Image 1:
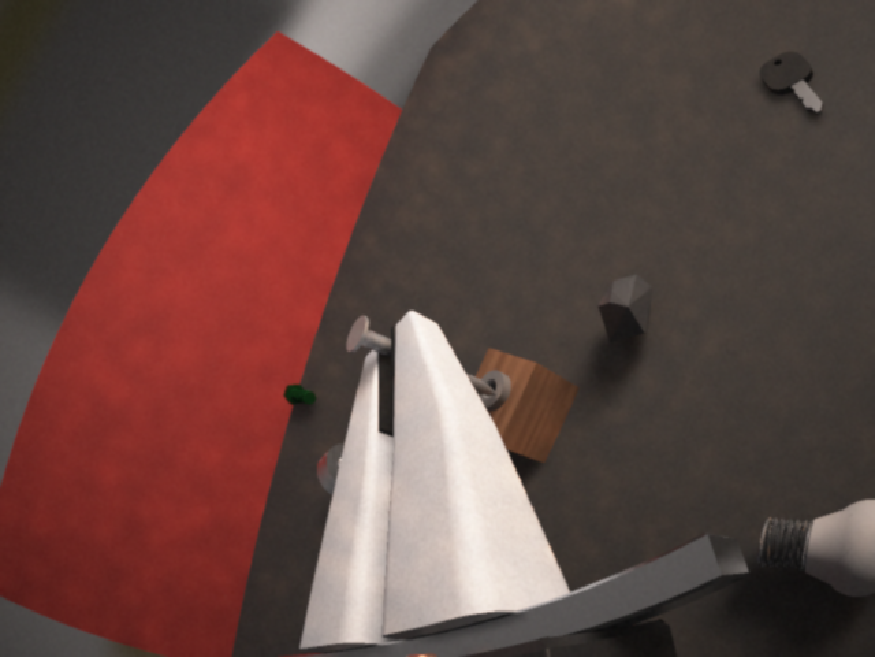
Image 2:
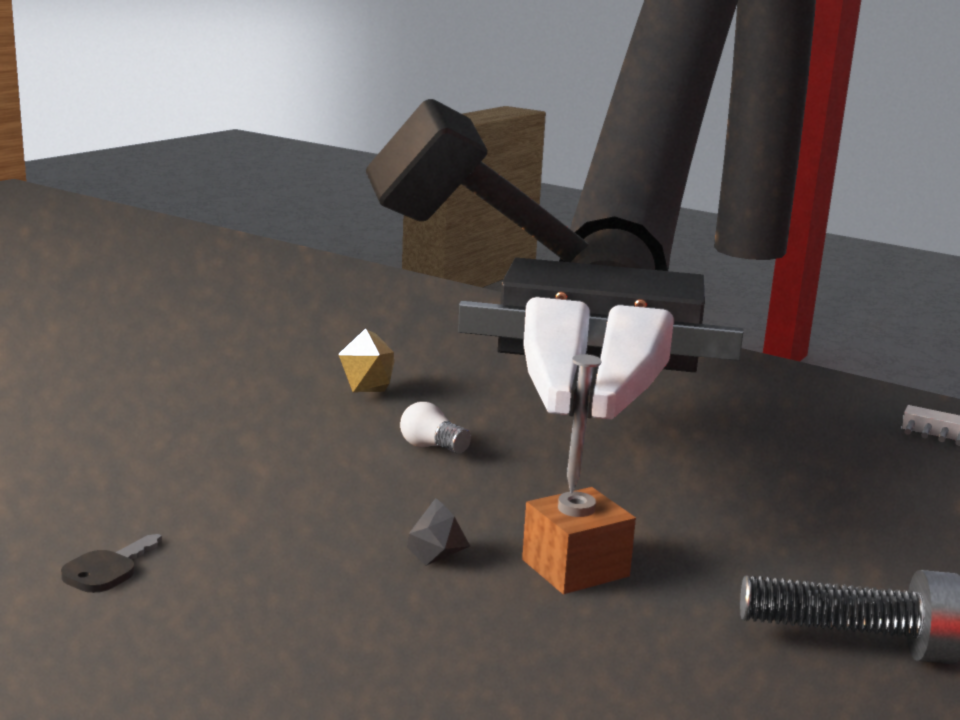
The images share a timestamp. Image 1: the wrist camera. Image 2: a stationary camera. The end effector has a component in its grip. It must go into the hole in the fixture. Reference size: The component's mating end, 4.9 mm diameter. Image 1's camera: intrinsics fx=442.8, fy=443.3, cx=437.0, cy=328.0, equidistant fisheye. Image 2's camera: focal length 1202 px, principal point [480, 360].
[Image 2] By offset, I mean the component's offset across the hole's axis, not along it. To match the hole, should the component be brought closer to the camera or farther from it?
Closer
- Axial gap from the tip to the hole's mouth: 0.2 mm
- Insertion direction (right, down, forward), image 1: [0.78, 0.42, 0.48]
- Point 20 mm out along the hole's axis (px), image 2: [581, 450]
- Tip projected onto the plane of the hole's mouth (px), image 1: [496, 394]
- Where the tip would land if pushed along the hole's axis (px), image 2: [571, 493]
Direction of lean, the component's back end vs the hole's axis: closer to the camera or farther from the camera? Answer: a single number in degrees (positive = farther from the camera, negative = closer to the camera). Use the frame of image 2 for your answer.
+1
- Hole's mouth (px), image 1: [489, 388]
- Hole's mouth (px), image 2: [577, 499]
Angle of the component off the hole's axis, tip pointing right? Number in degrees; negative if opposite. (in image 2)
-2
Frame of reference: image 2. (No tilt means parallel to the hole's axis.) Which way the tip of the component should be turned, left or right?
It should be turned to the right.
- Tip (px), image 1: [496, 394]
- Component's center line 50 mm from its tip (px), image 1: [367, 338]
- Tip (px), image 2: [571, 493]
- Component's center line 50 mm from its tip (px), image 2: [585, 369]
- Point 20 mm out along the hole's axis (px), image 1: [445, 367]
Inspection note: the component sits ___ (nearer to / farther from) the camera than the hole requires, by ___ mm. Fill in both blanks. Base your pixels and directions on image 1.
Nearer to, 5.2 mm
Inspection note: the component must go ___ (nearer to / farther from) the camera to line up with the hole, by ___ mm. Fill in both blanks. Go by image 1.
Farther from, 5.2 mm
